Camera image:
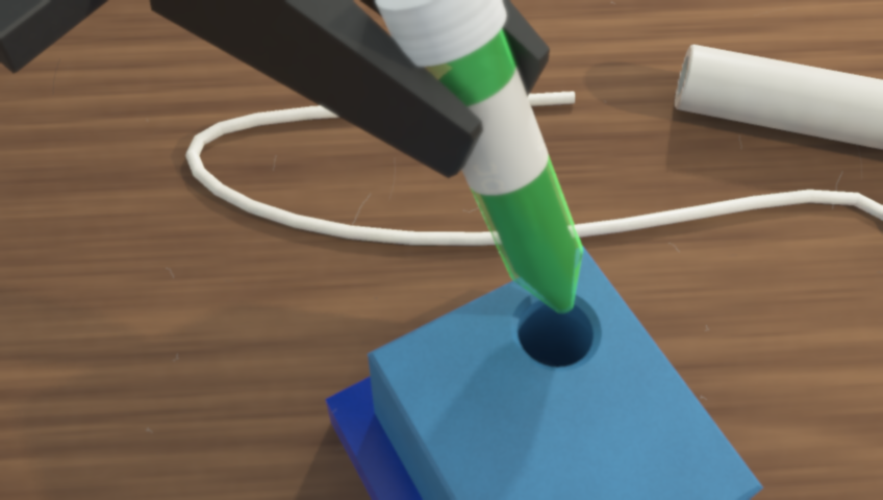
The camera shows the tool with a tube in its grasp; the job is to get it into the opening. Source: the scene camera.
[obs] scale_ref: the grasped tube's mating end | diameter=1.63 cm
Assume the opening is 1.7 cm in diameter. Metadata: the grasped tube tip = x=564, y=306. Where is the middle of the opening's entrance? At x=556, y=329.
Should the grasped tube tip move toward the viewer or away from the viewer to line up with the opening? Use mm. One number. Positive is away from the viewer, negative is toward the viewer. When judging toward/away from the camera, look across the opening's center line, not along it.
-4.5

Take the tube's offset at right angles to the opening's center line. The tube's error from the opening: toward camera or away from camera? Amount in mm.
Away from camera, 4.5 mm.

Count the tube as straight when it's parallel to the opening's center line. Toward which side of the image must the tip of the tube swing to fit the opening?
Left

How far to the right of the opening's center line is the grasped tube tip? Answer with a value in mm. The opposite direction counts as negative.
0.2

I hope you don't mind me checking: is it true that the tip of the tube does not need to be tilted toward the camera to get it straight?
Yes

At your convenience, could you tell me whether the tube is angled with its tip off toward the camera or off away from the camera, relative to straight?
Toward

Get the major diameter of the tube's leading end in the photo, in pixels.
19 px

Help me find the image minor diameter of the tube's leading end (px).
13 px

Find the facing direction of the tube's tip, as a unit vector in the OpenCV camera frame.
[0.36, 0.71, 0.61]

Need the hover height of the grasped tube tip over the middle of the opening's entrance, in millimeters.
2.8 mm

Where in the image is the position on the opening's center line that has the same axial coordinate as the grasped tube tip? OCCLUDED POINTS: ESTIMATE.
x=557, y=323

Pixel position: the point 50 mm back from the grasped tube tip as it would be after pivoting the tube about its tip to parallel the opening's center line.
x=605, y=174

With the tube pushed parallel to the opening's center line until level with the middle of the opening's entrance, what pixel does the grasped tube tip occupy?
x=562, y=312
